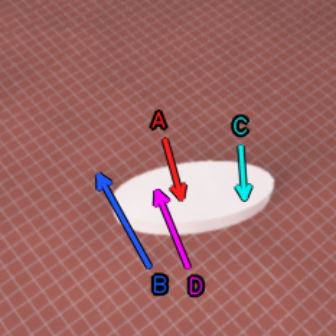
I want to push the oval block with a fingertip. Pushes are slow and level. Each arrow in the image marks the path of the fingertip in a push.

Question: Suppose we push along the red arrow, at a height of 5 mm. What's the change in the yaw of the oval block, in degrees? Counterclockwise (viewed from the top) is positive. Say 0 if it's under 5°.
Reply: 23
